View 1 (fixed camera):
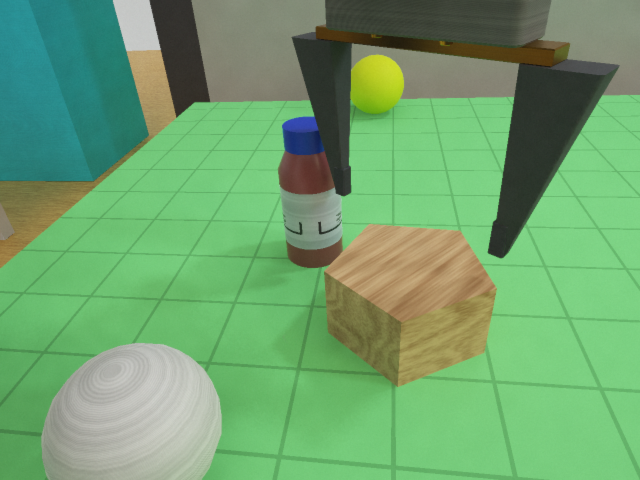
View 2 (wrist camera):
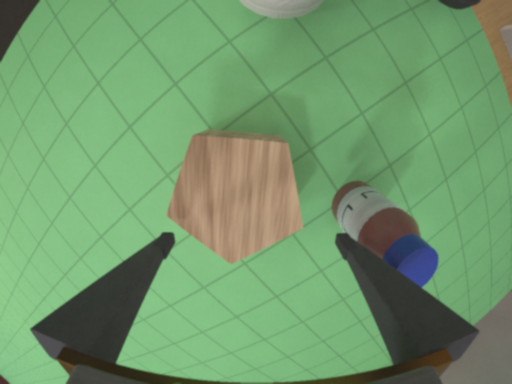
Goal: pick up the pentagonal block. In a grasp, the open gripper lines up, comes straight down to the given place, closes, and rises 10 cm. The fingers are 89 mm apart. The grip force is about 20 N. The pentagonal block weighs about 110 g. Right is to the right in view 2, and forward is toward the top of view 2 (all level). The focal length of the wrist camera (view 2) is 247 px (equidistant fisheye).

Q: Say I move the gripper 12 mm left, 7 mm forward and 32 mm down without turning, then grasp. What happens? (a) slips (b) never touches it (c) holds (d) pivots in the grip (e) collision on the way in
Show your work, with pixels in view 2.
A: Open fingertips: [170, 205] and [304, 206]
Their height above the table: 25 mm
Way in: clear.
The fingers overlap it by 18 mm from their tips.
Width at the pads: 81 mm
Once gripped, the pads press on it about 5° from head-on.
Weight: about 110 g
Center of mass: [237, 189], 11 mm horizontally from the middle of where it's gripped
The pads can hold that.
Answer: c

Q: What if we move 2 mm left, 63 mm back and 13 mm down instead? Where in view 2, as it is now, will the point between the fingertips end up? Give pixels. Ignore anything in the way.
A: [252, 305]

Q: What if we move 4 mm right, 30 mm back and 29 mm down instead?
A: [261, 256]

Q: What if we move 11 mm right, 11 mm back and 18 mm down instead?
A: [272, 240]

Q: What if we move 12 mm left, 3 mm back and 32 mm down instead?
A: [237, 219]

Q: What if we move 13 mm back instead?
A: [255, 259]

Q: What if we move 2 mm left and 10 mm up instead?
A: [251, 249]

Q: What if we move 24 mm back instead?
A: [255, 274]
